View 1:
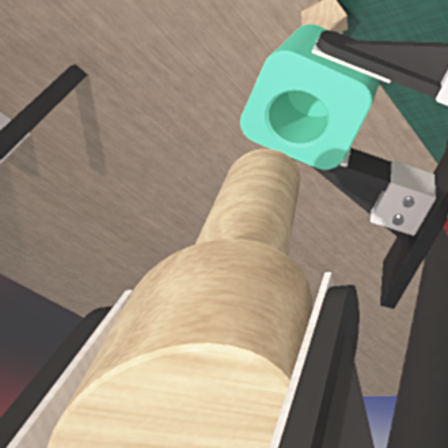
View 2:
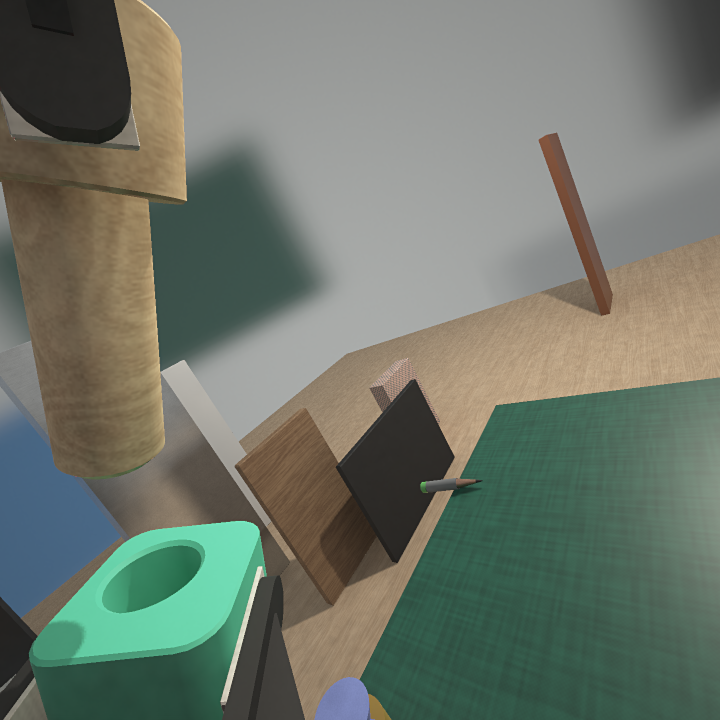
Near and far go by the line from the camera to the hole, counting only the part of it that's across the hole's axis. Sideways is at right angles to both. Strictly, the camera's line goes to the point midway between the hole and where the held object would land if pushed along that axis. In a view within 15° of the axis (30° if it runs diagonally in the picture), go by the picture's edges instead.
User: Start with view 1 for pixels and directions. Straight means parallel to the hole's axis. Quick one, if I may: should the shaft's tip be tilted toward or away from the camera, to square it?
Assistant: Toward
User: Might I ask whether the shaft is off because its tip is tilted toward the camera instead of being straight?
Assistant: No
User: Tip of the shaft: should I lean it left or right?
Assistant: Right.
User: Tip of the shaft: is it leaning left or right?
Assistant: Left.
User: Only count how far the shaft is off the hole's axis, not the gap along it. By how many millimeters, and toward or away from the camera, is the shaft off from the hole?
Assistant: 1.7 mm away from the camera.
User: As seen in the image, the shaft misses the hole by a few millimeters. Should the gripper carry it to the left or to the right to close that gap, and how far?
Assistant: To the left, 1.2 mm
